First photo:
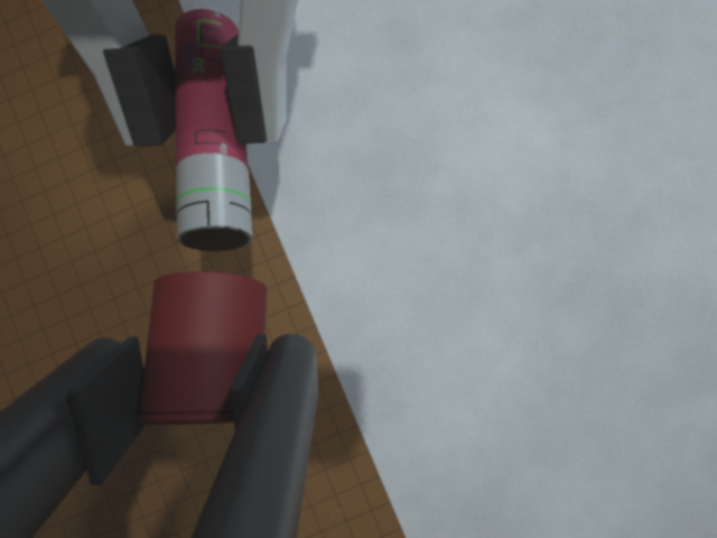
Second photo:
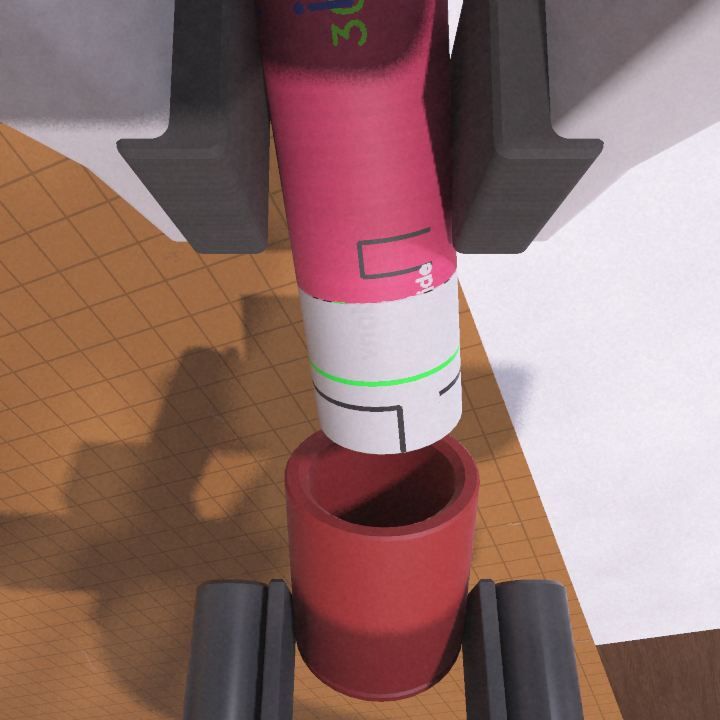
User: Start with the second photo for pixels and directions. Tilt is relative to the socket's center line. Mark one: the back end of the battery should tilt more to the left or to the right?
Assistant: right
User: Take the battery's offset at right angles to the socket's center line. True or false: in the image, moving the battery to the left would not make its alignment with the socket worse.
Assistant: True
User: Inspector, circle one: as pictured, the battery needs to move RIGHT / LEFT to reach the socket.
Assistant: Left
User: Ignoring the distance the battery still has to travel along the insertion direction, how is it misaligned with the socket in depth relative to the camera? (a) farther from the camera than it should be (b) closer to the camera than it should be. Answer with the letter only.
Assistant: b
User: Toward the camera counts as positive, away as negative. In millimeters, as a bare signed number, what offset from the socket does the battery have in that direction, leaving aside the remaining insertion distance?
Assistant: 2.5
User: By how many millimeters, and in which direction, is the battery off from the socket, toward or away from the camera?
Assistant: 2.5 mm toward the camera
